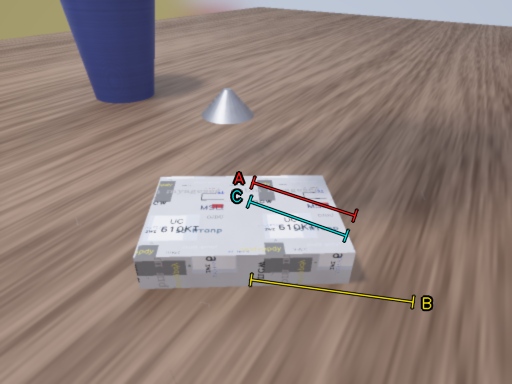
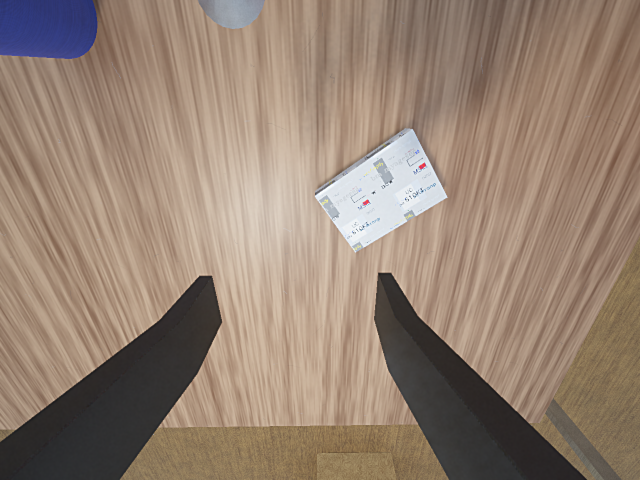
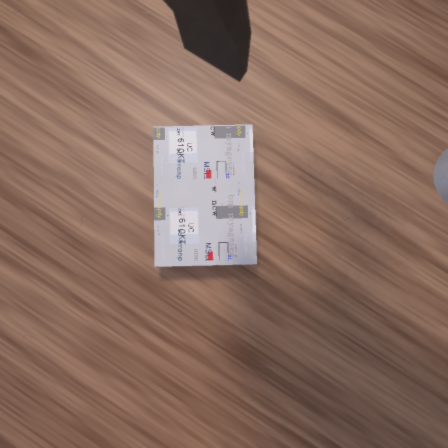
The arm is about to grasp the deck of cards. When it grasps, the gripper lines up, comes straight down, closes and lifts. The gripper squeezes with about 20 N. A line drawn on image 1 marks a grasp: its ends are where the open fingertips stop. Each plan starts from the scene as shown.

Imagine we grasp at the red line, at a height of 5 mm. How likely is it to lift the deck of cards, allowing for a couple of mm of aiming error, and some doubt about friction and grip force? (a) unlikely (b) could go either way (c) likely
a

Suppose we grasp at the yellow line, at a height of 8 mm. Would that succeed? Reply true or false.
false
